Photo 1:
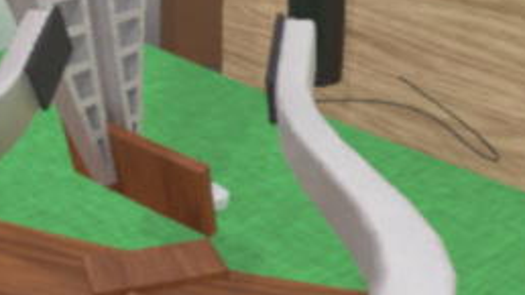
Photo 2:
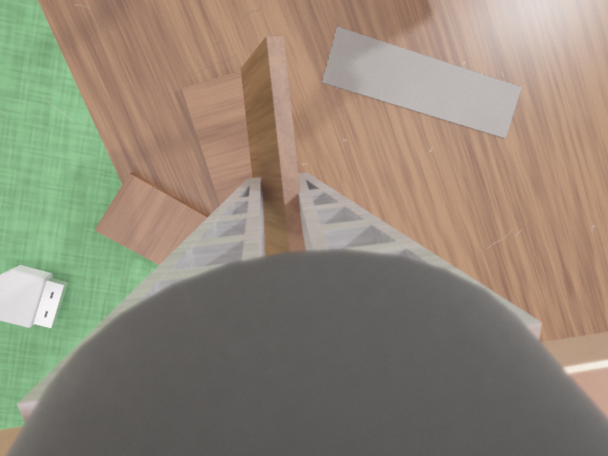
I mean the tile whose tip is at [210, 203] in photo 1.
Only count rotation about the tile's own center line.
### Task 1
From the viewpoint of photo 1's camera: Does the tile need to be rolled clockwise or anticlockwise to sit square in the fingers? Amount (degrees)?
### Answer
17 deg clockwise
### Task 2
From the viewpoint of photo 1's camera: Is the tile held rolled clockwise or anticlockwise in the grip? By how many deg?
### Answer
17 deg anticlockwise
